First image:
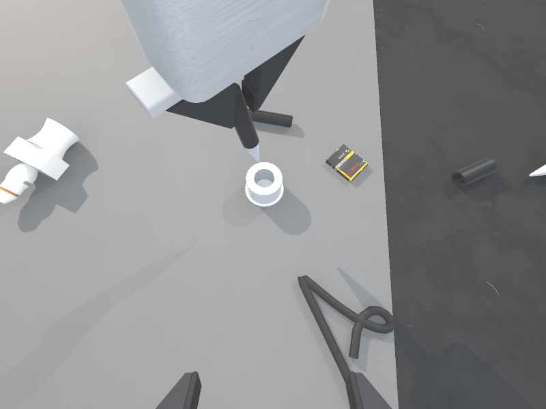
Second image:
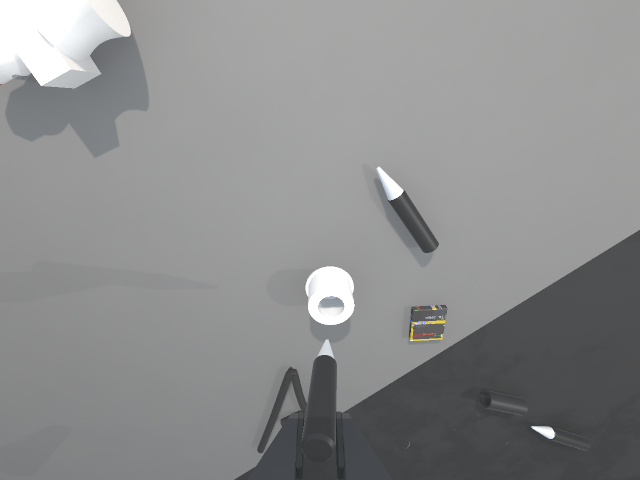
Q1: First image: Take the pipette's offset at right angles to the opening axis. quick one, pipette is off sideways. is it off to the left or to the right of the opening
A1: to the left

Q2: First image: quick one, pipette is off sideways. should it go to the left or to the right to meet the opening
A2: to the right

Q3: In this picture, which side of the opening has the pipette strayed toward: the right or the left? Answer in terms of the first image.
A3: It has strayed toward the left.

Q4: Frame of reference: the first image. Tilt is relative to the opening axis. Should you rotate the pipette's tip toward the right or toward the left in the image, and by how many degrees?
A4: Toward the left, 12°

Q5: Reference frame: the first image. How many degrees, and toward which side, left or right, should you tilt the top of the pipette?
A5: 12 degrees, right

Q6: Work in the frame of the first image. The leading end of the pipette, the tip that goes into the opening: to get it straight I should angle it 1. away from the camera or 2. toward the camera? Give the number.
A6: 1
